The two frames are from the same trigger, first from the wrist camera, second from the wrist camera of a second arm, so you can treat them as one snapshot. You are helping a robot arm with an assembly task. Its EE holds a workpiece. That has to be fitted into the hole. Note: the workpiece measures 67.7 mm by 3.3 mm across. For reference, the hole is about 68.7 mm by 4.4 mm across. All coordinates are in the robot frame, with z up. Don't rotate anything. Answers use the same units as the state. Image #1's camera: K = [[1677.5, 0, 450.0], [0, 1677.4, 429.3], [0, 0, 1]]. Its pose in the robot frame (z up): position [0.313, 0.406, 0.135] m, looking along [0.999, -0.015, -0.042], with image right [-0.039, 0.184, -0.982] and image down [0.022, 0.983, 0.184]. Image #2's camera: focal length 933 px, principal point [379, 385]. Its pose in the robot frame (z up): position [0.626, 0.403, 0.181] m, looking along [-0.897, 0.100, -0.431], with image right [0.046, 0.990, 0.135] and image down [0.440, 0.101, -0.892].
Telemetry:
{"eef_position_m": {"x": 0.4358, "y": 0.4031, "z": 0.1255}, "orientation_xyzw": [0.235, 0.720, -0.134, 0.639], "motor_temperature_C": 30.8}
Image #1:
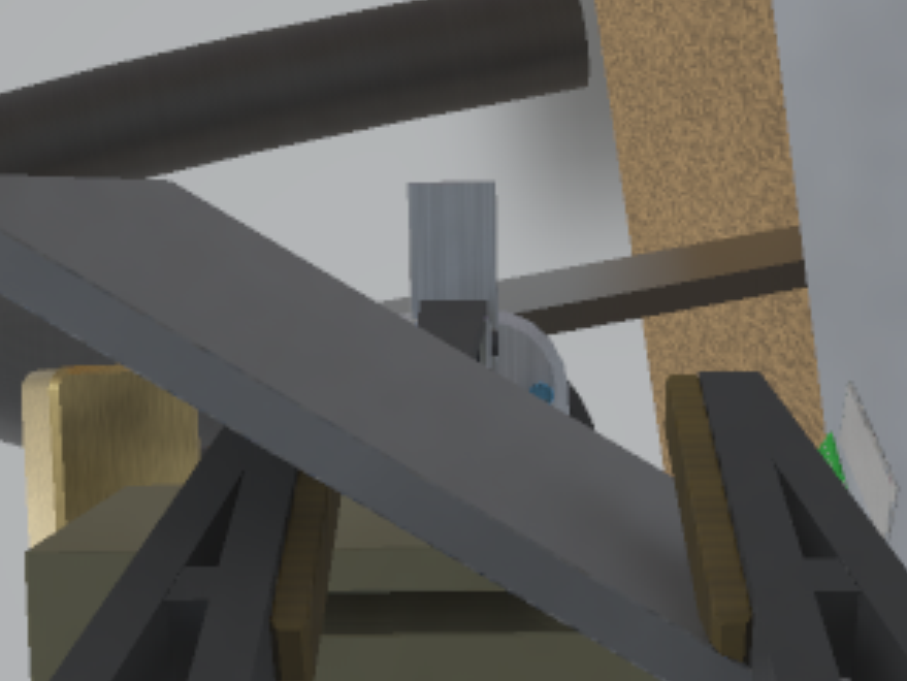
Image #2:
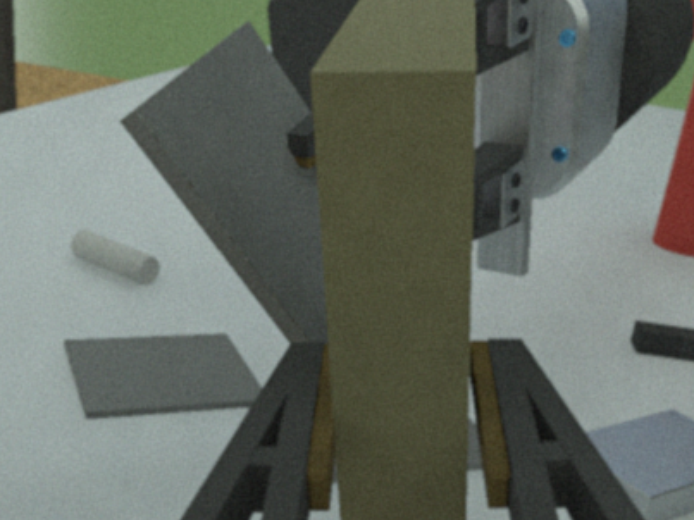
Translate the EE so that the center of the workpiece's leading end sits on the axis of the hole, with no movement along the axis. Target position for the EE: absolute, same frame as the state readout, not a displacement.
{"x": 0.4391, "y": 0.4278, "z": 0.1296}
